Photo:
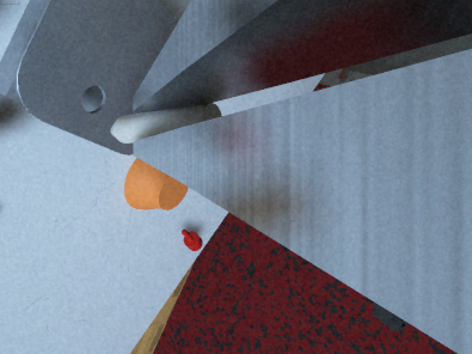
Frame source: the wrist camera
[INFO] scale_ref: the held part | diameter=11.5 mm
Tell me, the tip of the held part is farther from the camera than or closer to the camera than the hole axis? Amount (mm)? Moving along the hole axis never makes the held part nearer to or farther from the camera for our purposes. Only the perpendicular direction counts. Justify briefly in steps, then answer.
Tip at [114, 130], hole at [94, 99]
Gap along the axis ≈ 24.9 mm
Pushed straight in, it lands at [84, 114]
Its miss has a component of 2.4 px closer to the camera
Scale that way ≈ 1.75 px/mm
Offset = 2.4 / 1.75 = 1.4 mm
Final answer: closer, 1.4 mm
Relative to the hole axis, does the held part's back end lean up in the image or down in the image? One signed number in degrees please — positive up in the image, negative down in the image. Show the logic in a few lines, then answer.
Tip at [114, 130]
30 mm back along its center line: [166, 125]
If it were straight, that would be at [161, 156]
The difference has a component of 29.8 px up in the image
At about 2.73 px/mm, that's 29.8 / 2.73 = 10.9 mm
Its back end leans asin(10.9 / 30) = 21° that way, so its tip points down in the image
Final answer: 21
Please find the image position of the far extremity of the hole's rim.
[104, 105]
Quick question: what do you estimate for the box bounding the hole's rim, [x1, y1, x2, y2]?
[81, 85, 105, 113]
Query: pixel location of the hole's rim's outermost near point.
[83, 94]
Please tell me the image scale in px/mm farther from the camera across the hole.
1.7
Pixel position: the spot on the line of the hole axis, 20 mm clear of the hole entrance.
[118, 111]
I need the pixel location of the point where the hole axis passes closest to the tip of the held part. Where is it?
[125, 114]
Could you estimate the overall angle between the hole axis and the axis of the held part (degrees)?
22°
